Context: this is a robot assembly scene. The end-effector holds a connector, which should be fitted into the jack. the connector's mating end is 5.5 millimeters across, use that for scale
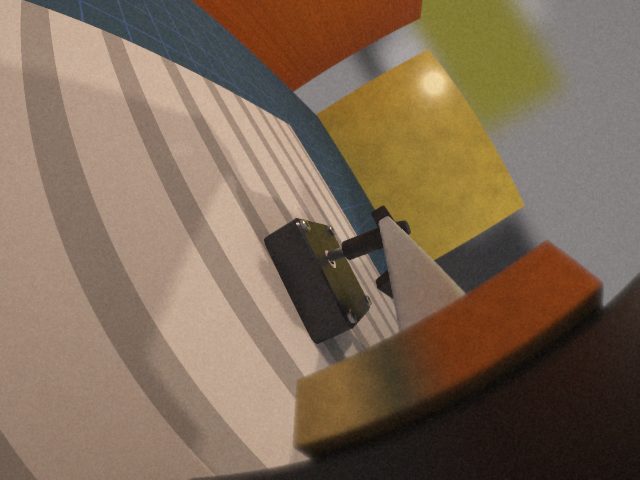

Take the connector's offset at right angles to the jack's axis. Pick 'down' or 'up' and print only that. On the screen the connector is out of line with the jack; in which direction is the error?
up
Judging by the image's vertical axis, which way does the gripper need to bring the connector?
Down
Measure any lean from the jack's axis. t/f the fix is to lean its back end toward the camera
false
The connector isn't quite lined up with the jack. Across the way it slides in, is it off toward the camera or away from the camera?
toward
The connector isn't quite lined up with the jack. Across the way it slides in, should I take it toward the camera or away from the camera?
away
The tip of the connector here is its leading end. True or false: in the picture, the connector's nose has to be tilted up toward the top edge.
False
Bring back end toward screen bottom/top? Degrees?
Toward screen top, 7.5°
